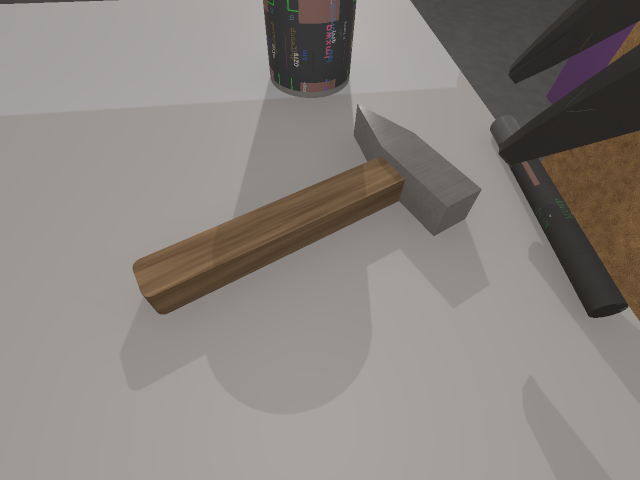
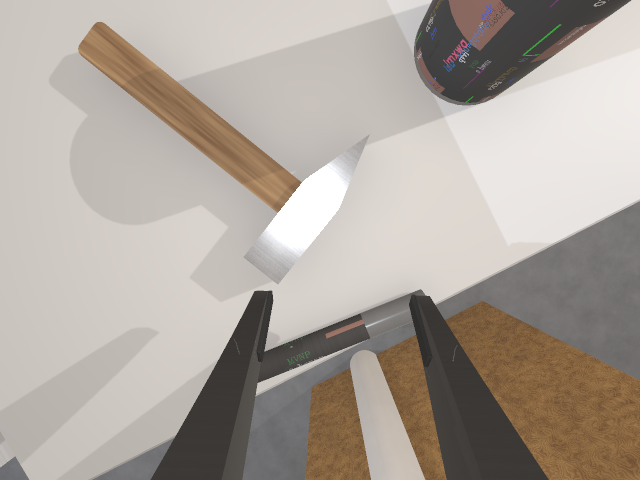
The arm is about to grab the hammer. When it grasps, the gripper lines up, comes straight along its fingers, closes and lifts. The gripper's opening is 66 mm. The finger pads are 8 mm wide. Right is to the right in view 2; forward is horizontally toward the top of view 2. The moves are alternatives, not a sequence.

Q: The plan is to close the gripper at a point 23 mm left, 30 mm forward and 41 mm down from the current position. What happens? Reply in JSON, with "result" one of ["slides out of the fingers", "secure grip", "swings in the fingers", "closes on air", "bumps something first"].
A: {"result": "secure grip"}

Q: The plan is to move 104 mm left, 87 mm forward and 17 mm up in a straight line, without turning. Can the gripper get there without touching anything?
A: Yes.

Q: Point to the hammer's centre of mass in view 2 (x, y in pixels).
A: (295, 208)

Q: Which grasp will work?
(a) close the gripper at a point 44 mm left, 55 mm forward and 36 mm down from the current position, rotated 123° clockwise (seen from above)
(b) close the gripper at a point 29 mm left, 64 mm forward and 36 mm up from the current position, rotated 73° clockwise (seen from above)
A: (a)

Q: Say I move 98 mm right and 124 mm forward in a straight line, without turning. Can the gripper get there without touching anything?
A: No.

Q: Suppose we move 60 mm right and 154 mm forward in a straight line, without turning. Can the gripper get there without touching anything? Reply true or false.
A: false

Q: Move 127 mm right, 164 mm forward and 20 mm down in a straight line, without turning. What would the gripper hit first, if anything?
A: The can
